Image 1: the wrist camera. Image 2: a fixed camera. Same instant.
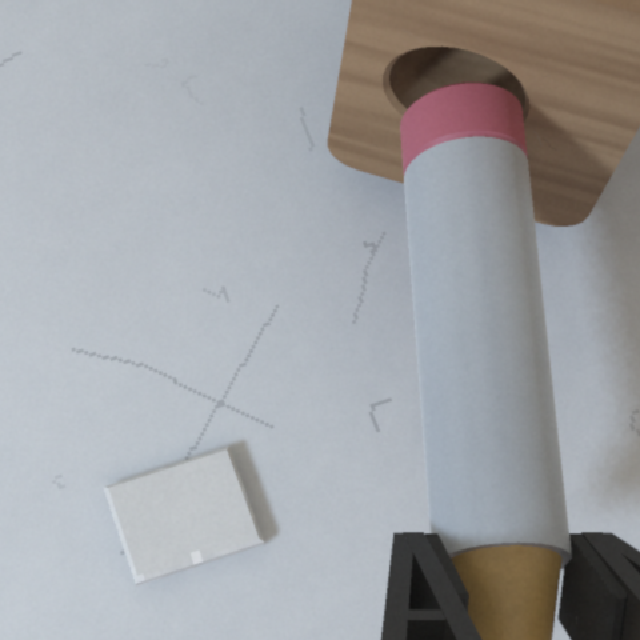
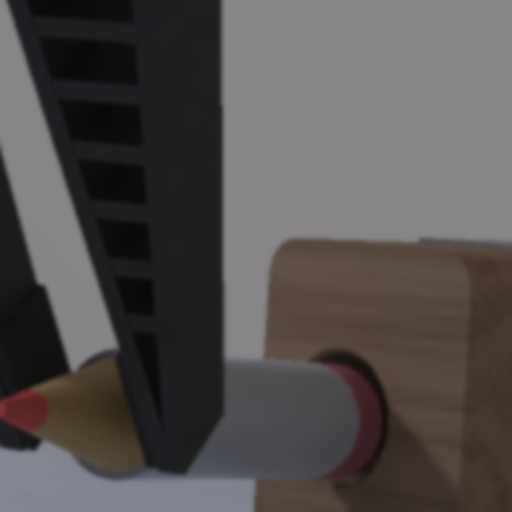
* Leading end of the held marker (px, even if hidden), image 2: [332, 421]
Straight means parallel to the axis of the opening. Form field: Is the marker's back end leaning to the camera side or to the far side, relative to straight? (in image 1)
The back end leans 4.3° to the camera side.
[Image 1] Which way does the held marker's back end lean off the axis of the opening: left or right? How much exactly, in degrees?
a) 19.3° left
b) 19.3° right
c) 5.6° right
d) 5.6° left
b
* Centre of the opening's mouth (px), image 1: [454, 95]
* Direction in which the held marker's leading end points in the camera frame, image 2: [0.39, 0.16, 0.90]
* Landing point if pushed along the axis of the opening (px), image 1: [465, 99]
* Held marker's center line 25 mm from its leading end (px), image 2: [258, 418]
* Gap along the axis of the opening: 3 mm
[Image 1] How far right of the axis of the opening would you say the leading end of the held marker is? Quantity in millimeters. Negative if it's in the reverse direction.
+2
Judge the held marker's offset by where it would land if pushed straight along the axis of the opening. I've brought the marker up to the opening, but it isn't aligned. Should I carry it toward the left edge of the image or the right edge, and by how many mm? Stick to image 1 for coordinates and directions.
The left edge, 2 mm
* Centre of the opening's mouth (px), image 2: [337, 418]
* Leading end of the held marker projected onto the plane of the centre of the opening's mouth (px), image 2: [345, 421]
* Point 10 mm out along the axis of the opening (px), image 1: [435, 155]
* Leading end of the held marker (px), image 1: [460, 115]
